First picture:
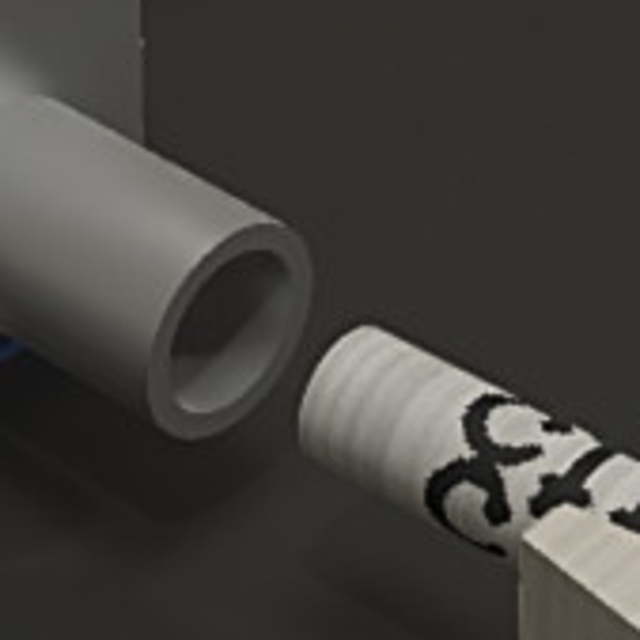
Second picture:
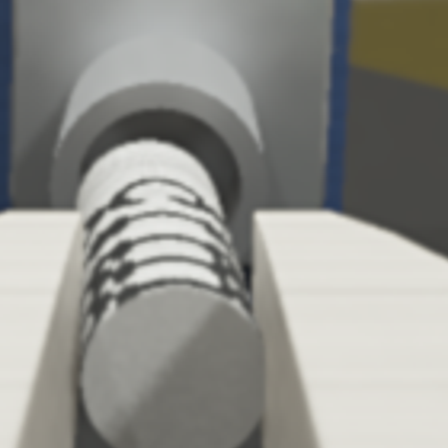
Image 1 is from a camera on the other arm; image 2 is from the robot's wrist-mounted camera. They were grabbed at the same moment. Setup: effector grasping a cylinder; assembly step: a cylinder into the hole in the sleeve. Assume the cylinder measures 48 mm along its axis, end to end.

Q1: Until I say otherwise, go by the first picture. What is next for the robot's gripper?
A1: Swing the cylinder's back end 2 degrees toward the bottom of the picture and 2 degrees nearer to the camera, pivoting on its tip. Move the cylinder 1.8 mm further from the camera. Then guide it straight in.
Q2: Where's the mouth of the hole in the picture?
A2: [231, 331]
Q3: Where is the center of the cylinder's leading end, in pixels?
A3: [344, 394]
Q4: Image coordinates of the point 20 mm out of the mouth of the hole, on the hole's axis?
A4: [392, 424]
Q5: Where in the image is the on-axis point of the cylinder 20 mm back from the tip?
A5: [523, 486]
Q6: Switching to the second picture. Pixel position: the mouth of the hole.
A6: [159, 189]
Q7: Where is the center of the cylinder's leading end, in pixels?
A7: [146, 211]
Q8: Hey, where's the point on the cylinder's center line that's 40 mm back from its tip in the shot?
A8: [170, 344]
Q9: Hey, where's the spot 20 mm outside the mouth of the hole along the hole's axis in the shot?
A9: [158, 240]
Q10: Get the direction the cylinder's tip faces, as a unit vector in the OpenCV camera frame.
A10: [-0.05, -0.16, 0.99]
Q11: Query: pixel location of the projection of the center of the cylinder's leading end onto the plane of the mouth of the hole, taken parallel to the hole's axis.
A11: [148, 174]
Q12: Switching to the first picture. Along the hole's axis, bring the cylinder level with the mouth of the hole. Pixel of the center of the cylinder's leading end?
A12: [222, 324]
